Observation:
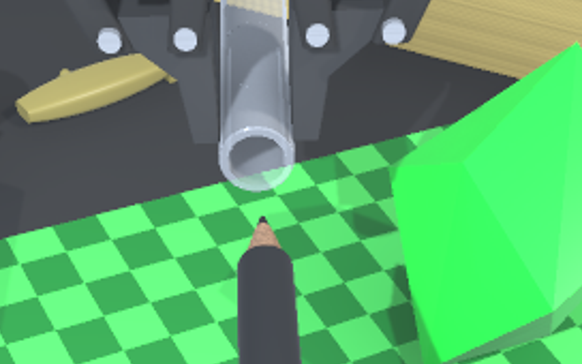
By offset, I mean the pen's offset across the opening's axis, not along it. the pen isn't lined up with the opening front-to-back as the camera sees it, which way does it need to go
back, away from the camera
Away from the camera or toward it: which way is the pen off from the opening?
toward
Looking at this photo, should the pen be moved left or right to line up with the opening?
It should be moved left.
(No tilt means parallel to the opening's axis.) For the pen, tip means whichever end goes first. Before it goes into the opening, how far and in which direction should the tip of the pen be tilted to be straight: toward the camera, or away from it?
10° toward the camera
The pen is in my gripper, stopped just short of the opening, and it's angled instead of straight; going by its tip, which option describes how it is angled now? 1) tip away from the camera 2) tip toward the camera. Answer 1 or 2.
1
